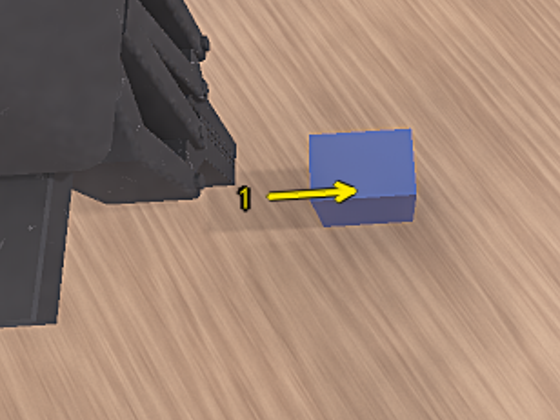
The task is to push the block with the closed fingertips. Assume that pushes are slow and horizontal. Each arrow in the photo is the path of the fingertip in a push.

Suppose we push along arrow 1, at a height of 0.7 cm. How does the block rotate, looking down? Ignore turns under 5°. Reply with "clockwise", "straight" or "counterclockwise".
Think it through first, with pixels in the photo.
The push goes from (270, 196) to (352, 191).
In the photo, it goes mostly right.
The center of mass is at (364, 181). Projected to the push's height, it's at (365, 190).
The push's line passes through the center of mass.
Pushing right, through the center of mass, slides it with almost no turn.
Answer: straight
